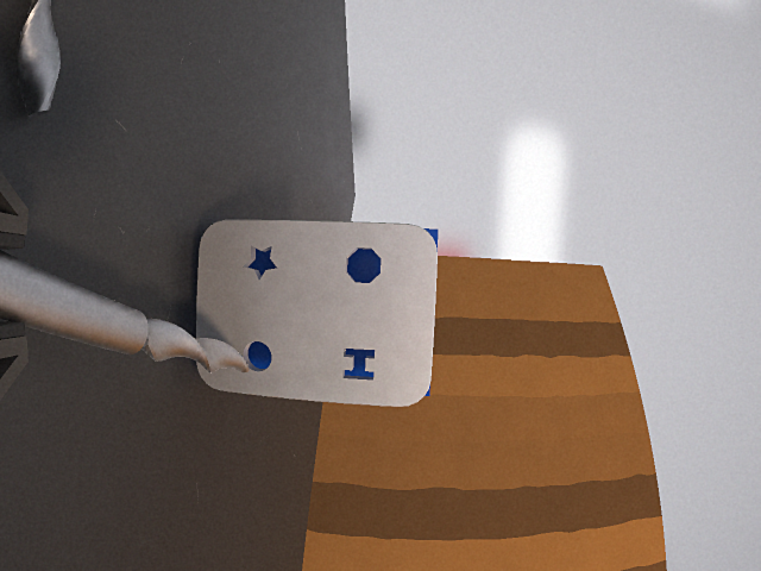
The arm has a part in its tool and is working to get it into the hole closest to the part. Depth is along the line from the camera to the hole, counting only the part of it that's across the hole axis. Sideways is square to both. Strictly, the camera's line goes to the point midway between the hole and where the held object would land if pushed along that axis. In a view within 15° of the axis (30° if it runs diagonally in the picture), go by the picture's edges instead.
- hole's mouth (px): x=257, y=356
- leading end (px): x=237, y=362
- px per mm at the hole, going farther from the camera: 2.3
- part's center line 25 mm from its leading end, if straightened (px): x=208, y=376
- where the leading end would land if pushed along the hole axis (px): x=246, y=358
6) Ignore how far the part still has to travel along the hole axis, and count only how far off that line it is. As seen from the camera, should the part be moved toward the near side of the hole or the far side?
near
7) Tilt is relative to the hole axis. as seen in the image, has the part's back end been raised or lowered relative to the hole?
it's been raised.
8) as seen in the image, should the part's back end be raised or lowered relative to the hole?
it should be lowered.
